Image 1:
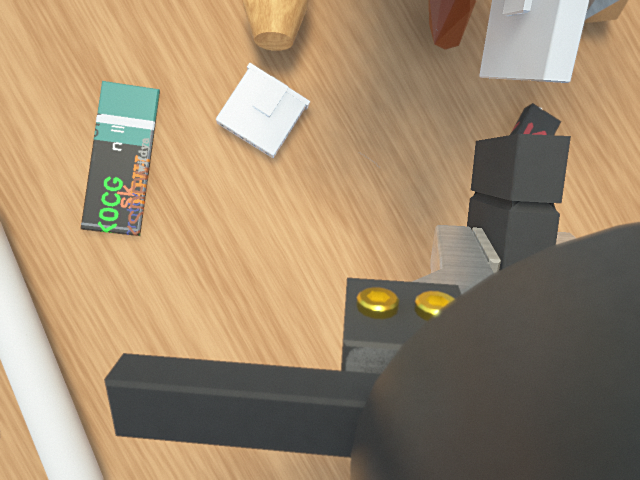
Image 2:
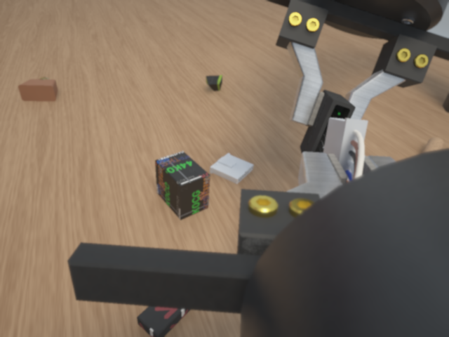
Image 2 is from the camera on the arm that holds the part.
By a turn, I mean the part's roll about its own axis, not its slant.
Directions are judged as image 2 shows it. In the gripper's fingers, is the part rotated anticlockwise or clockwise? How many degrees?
Clockwise, 3 deg
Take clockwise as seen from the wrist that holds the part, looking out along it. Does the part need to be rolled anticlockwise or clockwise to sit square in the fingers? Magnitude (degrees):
Anticlockwise, 3 deg
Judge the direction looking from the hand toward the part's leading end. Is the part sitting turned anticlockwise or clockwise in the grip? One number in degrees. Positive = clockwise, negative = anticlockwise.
3
